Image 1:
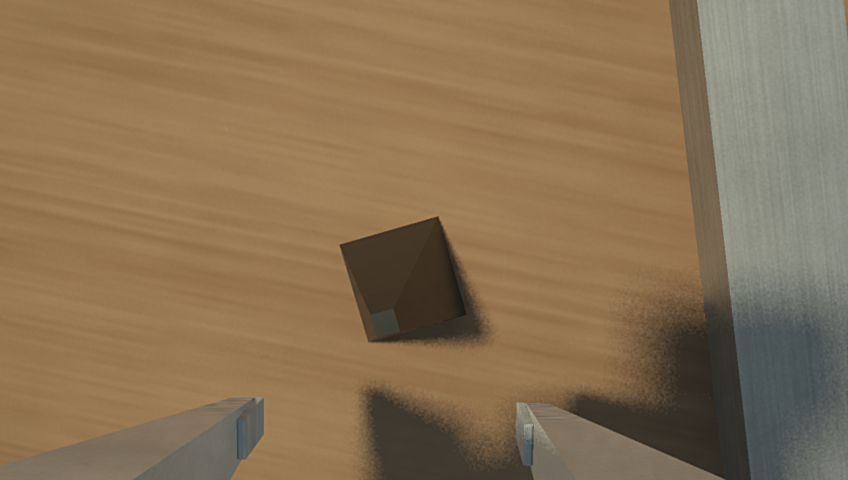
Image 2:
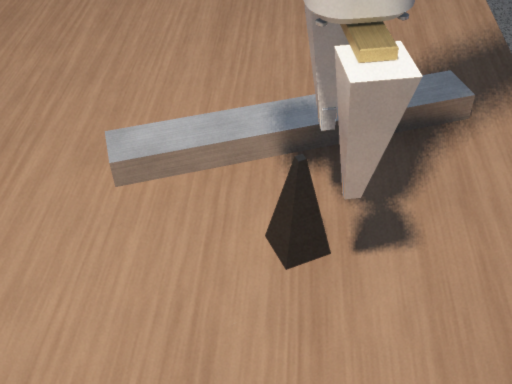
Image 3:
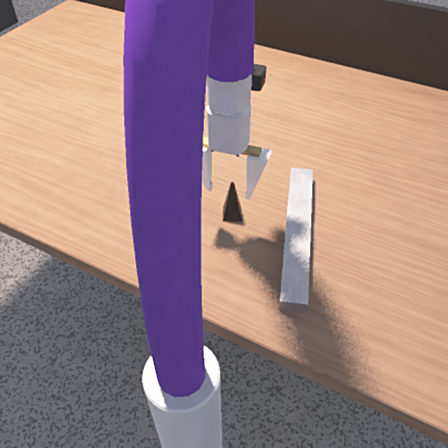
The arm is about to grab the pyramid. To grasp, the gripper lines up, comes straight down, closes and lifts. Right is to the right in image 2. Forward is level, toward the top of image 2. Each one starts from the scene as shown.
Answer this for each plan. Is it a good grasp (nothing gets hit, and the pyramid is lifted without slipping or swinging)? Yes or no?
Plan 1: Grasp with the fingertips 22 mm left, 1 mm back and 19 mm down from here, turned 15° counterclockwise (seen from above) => Yes
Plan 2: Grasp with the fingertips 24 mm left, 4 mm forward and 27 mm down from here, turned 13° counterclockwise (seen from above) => Yes
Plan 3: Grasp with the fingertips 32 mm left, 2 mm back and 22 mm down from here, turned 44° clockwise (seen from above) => No
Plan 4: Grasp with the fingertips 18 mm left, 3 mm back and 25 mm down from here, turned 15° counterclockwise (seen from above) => Yes
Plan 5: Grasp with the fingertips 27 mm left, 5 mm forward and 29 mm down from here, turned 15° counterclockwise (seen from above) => Yes
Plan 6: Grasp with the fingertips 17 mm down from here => No
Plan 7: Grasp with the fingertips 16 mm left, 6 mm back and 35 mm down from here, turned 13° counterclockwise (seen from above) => Yes
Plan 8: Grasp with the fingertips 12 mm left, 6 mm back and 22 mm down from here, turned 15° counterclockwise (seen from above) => Yes
